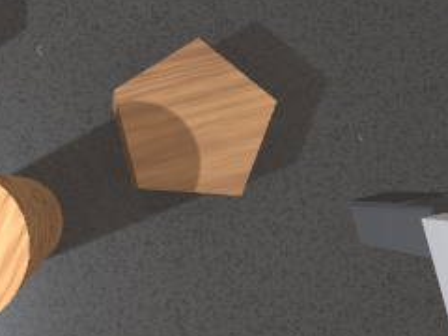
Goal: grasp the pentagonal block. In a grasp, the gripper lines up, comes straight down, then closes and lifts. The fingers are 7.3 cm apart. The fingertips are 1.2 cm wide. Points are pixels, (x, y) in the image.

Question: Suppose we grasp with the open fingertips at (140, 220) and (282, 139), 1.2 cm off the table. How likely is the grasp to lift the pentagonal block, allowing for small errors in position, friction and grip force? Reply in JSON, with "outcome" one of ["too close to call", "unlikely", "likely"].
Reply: {"outcome": "unlikely"}
